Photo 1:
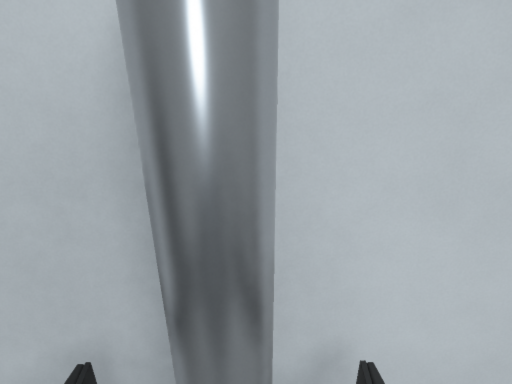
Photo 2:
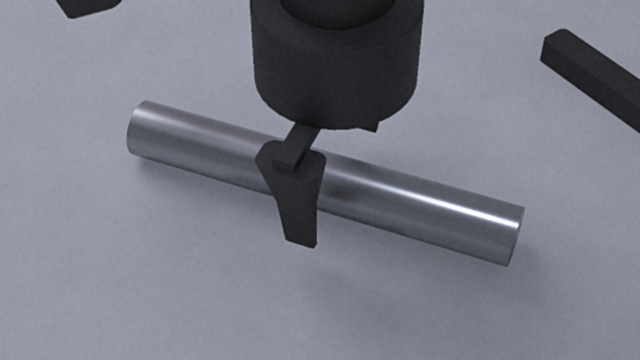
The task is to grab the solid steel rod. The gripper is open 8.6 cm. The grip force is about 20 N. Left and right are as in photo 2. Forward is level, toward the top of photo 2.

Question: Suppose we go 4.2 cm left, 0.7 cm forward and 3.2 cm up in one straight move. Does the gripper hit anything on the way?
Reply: No
